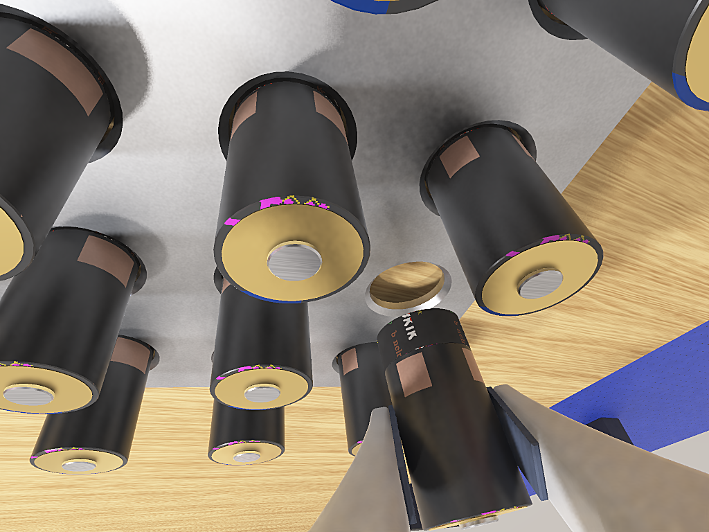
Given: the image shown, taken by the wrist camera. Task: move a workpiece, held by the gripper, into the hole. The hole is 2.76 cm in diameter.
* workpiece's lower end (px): (417, 330)
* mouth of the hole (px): (408, 291)
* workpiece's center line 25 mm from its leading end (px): (443, 411)
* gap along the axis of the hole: 20.2 mm
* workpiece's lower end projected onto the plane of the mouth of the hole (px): (403, 280)
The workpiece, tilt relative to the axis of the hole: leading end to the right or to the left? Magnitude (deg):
2° left
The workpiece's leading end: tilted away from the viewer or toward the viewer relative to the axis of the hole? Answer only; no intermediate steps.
toward
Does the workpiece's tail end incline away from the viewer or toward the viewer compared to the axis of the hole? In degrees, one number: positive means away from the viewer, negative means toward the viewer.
5
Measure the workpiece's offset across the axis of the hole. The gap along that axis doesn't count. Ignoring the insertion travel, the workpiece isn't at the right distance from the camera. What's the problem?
It's too close to the camera.
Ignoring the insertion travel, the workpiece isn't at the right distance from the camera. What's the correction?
Move it farther from the camera.
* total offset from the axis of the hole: 7.2 mm
